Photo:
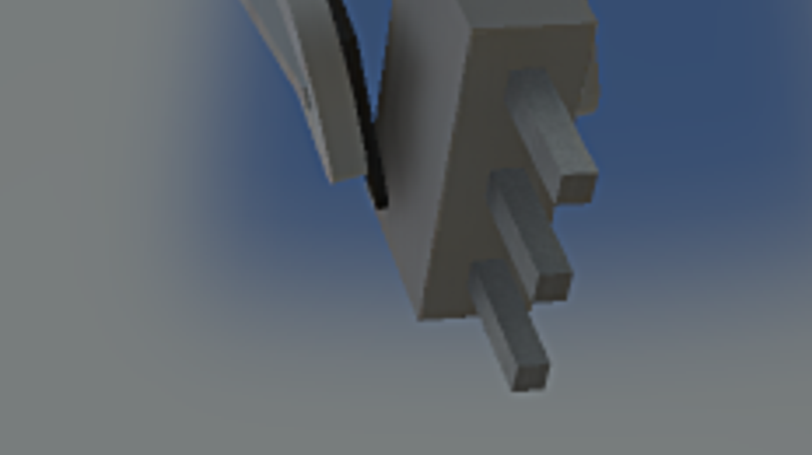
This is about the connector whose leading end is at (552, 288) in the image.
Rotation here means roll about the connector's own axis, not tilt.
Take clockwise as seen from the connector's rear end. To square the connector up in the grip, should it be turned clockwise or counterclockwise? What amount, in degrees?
Clockwise, 16 deg
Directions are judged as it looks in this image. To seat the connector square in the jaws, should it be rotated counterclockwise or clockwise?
Counterclockwise
